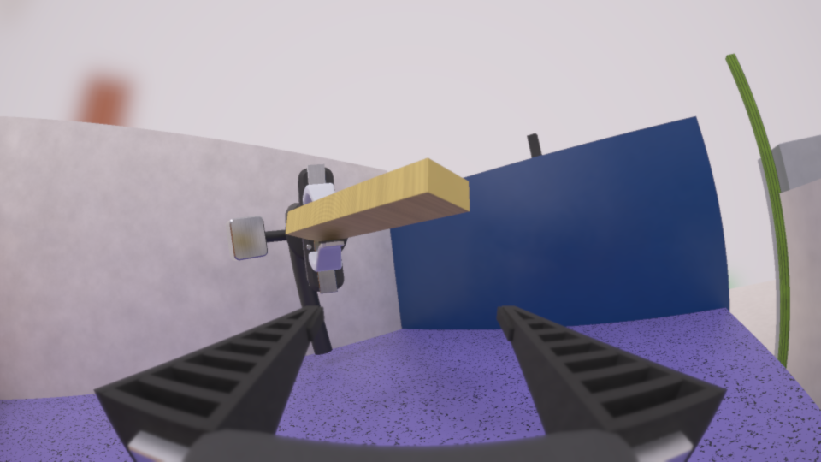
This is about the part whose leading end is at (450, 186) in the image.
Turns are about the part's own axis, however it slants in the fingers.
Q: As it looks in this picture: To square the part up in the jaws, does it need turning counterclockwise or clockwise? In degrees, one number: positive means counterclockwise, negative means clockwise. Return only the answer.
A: 15.8
